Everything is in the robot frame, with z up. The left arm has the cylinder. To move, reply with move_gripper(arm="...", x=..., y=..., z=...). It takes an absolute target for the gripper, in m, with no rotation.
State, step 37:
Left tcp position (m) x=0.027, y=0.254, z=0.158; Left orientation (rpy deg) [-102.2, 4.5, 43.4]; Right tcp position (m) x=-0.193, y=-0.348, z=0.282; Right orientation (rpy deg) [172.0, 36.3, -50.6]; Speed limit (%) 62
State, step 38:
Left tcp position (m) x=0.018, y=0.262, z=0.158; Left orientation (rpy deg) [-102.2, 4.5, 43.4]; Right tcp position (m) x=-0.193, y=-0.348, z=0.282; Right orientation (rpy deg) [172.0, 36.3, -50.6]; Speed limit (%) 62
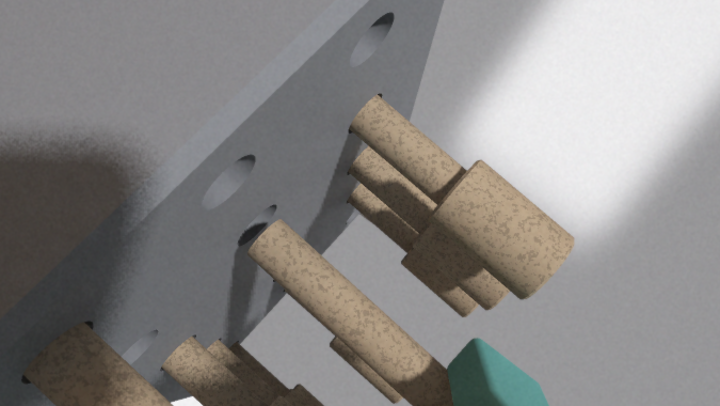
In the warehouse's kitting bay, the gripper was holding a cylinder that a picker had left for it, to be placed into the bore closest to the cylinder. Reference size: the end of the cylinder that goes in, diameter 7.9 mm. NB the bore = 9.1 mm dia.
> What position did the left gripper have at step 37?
x=0.027, y=0.254, z=0.158
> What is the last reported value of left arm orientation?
[-102.2, 4.5, 43.4]
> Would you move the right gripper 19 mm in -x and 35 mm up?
move_gripper(arm="right", x=-0.212, y=-0.348, z=0.317)
